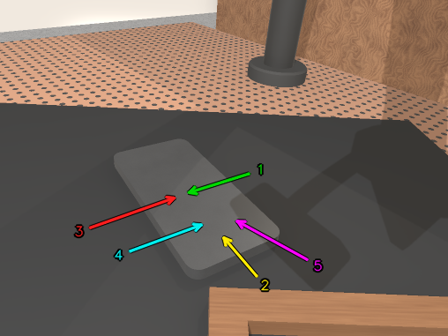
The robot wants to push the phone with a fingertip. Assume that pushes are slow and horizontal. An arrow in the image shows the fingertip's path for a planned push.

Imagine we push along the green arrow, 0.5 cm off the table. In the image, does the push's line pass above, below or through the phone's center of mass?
Through it

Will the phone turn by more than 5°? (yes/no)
no
